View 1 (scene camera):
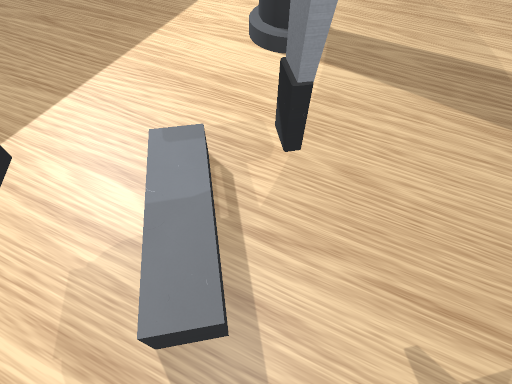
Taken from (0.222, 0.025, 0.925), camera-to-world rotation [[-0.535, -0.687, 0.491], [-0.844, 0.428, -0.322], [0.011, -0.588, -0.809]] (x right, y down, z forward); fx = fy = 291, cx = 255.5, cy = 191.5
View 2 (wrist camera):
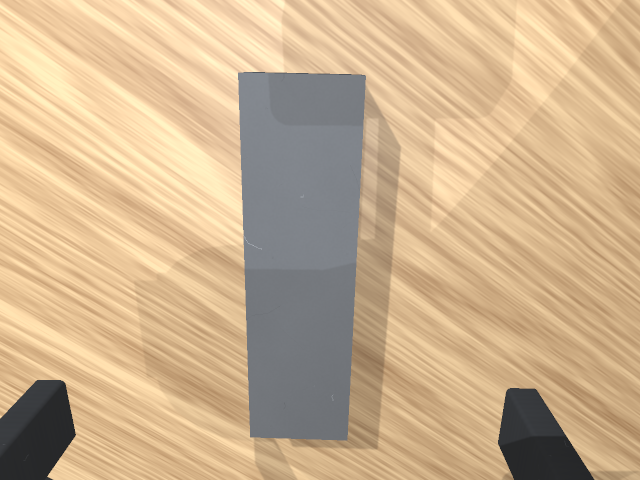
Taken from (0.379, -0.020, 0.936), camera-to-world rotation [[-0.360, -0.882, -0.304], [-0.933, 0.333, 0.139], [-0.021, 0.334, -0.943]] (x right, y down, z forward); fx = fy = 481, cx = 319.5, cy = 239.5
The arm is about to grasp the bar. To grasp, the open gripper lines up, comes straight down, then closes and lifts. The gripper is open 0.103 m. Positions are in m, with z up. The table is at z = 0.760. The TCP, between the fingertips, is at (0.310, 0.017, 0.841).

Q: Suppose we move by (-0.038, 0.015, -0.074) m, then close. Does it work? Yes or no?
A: Yes
